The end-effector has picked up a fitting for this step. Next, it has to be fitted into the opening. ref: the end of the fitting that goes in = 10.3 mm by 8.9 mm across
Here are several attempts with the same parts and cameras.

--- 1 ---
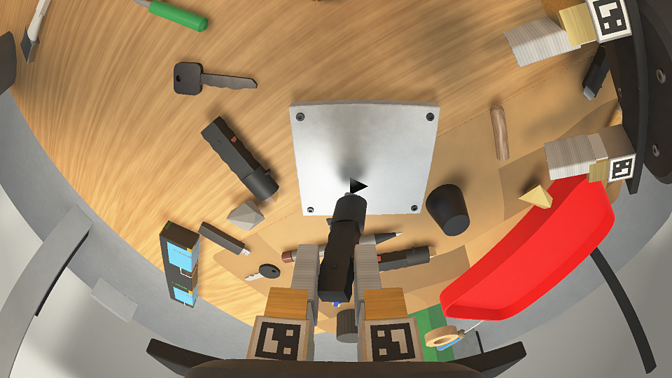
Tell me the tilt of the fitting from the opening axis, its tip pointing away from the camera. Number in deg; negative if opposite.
-1
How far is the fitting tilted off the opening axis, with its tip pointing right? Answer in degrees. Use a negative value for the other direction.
9
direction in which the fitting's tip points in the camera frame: [0.19, -0.60, 0.78]

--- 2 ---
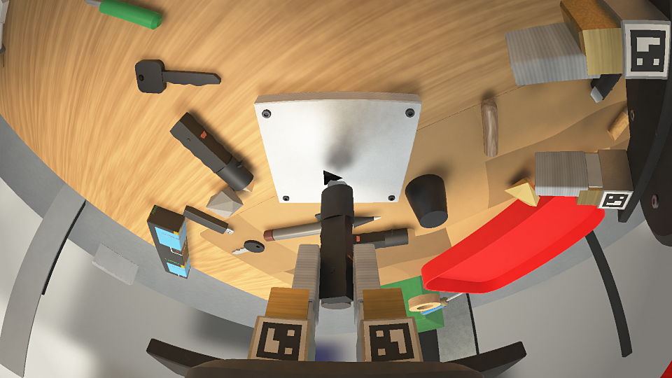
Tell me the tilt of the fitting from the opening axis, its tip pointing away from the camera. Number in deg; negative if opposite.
-1
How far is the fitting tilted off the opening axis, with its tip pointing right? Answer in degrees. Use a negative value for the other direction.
0
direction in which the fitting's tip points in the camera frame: [0.01, -0.76, 0.65]
